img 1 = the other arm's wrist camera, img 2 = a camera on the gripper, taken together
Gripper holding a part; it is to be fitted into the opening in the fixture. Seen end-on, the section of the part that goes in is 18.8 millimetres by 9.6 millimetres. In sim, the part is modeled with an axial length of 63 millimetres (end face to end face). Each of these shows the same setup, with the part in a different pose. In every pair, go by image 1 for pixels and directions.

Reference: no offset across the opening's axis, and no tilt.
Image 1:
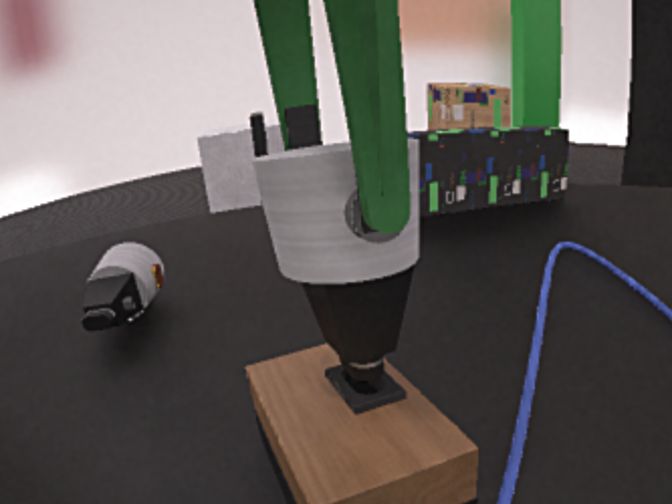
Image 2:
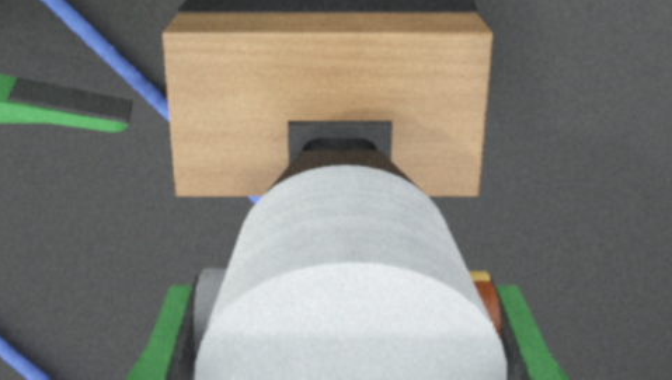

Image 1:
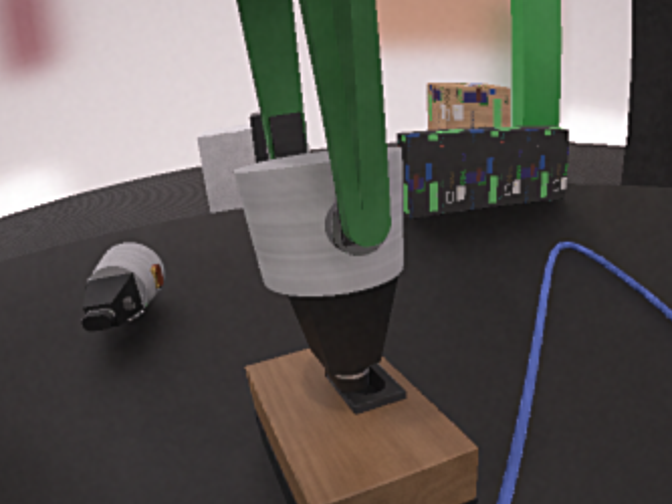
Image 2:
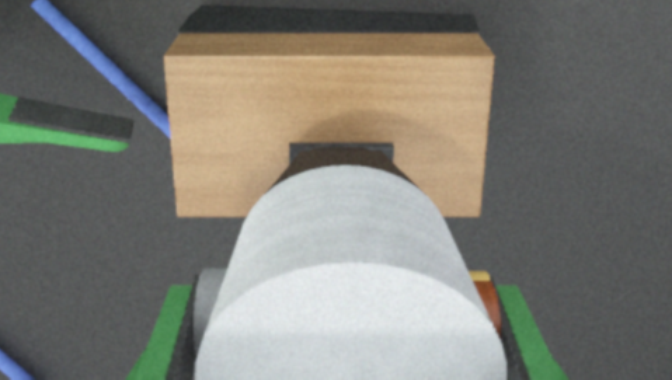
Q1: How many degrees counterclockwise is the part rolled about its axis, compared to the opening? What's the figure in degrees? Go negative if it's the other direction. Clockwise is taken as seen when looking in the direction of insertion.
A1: 0

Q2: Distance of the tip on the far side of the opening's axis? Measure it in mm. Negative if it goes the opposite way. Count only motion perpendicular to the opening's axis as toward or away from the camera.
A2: -1.9

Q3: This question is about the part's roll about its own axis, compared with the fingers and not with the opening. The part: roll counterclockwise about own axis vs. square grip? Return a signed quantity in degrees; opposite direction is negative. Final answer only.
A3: 0

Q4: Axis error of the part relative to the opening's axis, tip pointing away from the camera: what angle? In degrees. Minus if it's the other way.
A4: 0

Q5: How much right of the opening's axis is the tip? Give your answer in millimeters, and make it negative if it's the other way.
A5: -4.5

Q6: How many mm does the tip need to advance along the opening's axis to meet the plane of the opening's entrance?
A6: 2.2 mm

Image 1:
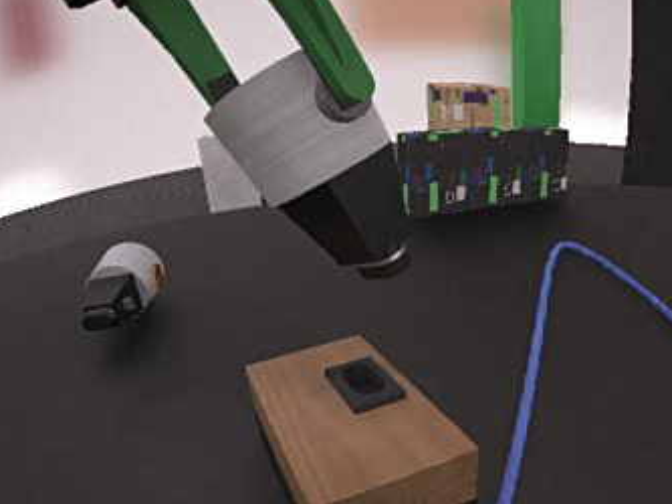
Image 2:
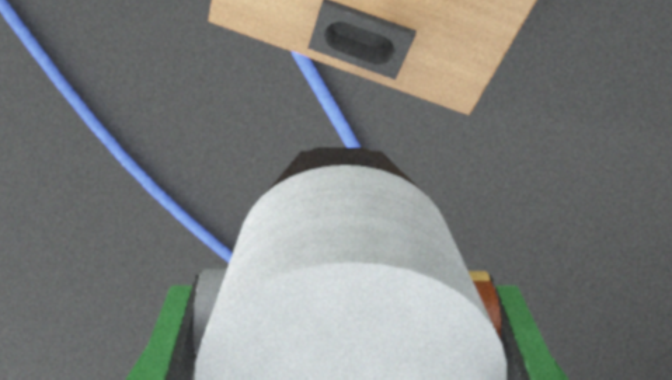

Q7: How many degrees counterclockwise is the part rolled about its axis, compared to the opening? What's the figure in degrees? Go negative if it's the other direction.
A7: +17

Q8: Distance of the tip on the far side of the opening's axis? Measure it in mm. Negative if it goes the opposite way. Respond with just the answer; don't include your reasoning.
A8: +9.6

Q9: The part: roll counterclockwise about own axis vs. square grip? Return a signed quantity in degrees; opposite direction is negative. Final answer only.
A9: 0

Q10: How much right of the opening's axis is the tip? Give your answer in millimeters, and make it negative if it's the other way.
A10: +10.2

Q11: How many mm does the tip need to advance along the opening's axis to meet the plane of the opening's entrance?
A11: 29.5 mm
